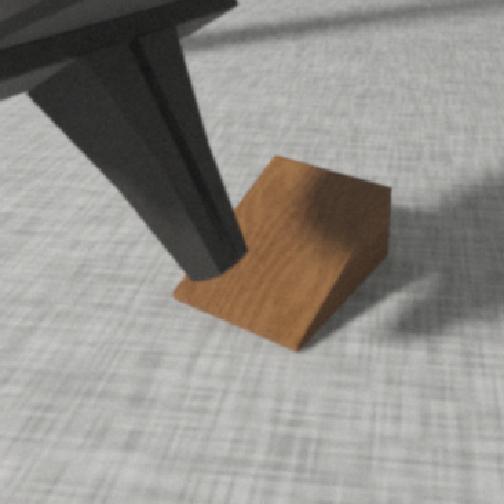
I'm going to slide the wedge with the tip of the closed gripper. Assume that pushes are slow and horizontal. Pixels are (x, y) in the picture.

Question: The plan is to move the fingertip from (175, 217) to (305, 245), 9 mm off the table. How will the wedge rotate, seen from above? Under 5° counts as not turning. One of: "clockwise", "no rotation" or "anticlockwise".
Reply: no rotation
